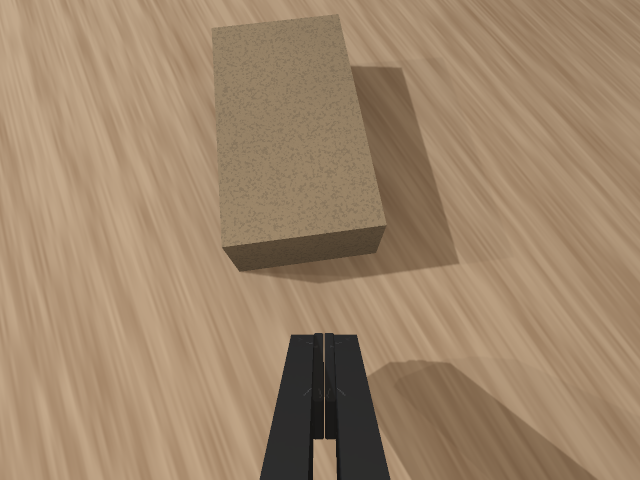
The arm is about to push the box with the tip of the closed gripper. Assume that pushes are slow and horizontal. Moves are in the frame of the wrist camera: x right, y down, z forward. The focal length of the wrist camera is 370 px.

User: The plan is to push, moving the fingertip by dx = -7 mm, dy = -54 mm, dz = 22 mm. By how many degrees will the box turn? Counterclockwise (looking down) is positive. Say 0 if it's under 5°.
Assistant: 0
